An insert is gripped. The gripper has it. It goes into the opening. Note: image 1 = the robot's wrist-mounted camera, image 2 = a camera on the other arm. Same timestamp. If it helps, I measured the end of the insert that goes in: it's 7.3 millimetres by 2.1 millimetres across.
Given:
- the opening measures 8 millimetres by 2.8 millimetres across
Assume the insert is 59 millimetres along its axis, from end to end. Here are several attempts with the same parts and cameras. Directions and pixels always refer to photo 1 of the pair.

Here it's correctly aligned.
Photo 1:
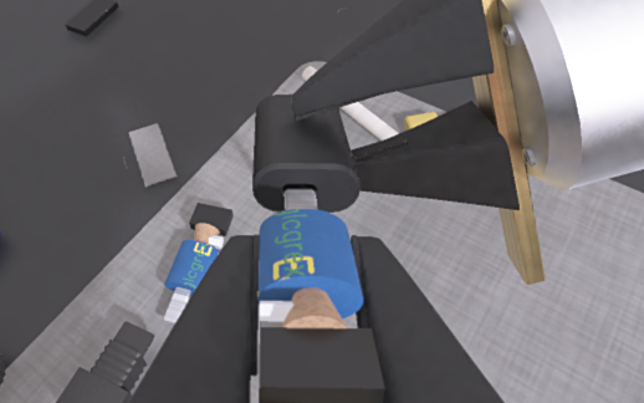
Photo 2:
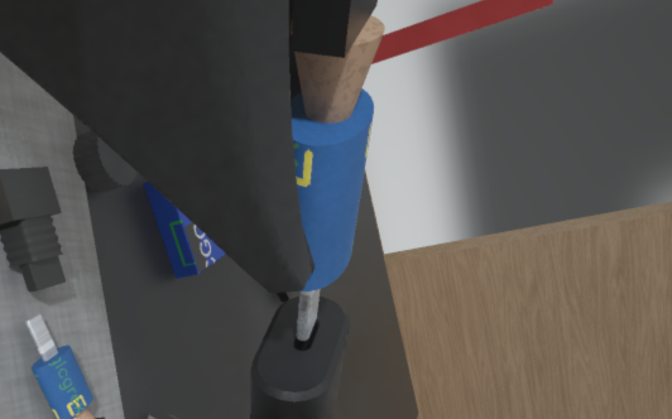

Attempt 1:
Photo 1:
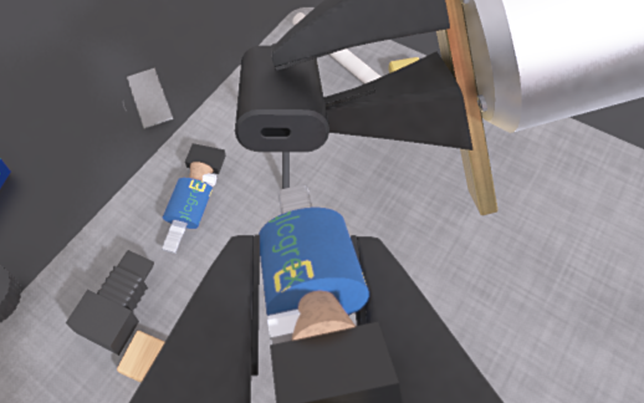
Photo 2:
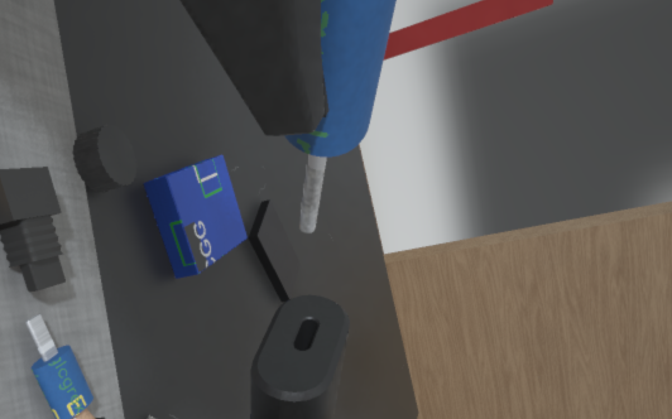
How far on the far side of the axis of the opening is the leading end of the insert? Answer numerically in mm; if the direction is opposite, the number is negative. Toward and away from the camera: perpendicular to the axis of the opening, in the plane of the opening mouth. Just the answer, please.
1

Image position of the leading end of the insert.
x=292, y=190

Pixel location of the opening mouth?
x=275, y=132

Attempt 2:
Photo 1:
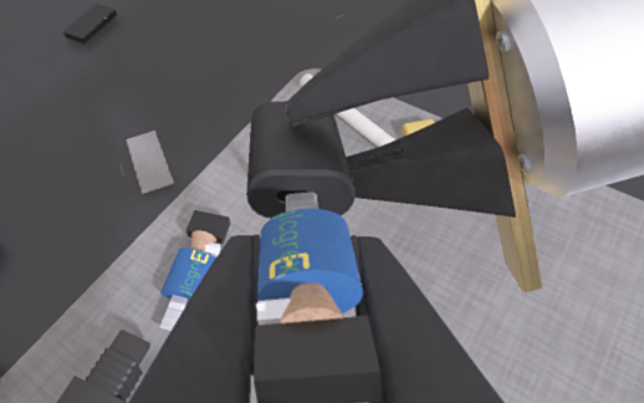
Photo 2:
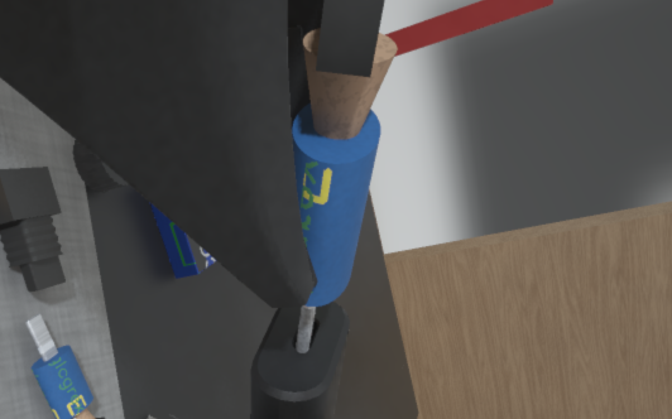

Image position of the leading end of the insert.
x=300, y=196

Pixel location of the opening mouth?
x=293, y=196

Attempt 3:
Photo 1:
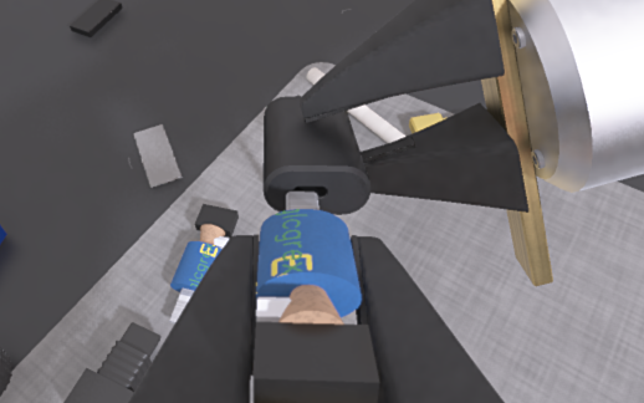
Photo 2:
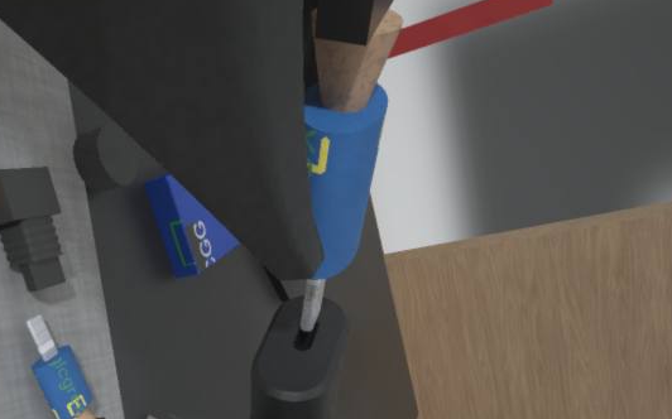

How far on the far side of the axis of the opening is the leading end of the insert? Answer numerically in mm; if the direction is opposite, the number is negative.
0

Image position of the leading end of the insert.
x=301, y=195

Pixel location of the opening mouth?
x=310, y=192
